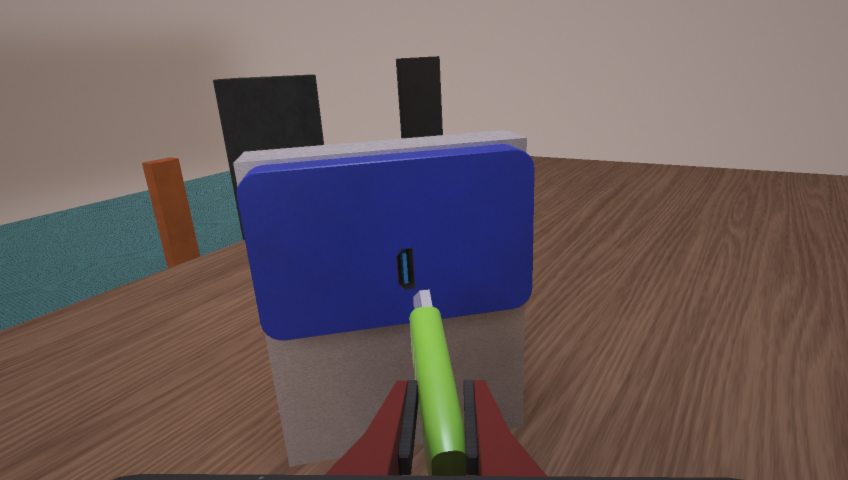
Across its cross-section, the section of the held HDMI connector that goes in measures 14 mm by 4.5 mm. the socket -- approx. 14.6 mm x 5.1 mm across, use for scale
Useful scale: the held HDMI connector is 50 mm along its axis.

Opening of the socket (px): (405, 269)
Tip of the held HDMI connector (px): (421, 309)
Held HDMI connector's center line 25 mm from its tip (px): (433, 377)
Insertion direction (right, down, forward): [-0.17, -0.32, 0.93]
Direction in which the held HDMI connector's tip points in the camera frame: [-0.11, -0.53, 0.84]
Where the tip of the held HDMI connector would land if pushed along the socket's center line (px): (405, 266)
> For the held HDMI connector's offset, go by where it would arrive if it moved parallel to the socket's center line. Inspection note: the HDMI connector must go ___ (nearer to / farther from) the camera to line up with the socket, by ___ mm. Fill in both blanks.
Farther from, 1.1 mm
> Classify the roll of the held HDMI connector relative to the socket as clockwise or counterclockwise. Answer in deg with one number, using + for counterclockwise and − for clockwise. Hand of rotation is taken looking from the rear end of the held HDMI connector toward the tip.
0
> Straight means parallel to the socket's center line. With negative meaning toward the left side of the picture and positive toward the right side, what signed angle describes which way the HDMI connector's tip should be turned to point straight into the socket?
-7°
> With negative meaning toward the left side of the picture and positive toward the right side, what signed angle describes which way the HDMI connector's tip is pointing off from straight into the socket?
+7°
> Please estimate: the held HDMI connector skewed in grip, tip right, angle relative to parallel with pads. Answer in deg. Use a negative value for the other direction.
-9
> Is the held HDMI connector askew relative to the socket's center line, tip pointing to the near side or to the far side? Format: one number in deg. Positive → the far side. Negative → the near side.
-12
